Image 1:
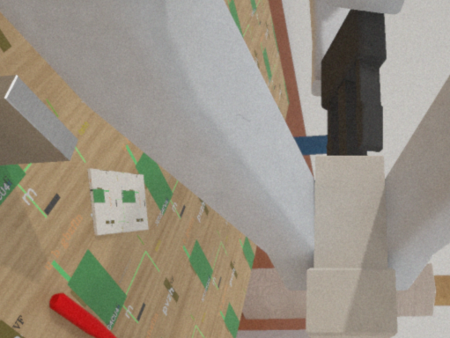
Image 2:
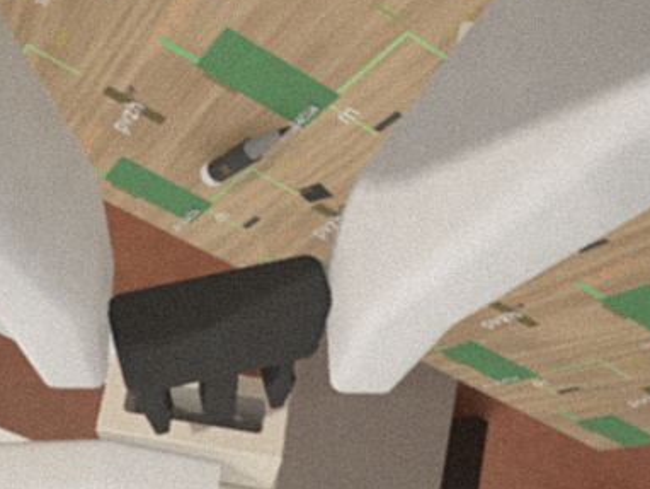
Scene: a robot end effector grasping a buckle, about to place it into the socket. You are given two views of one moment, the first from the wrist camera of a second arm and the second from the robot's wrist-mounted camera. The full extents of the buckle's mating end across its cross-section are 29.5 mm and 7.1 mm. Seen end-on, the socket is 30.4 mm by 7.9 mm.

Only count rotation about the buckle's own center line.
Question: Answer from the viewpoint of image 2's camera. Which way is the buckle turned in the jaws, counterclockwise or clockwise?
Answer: counterclockwise
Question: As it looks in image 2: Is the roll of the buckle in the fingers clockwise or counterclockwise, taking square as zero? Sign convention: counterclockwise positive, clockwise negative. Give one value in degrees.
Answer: 14
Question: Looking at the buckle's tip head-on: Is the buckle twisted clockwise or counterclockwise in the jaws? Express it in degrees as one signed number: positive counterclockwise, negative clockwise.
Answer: -14
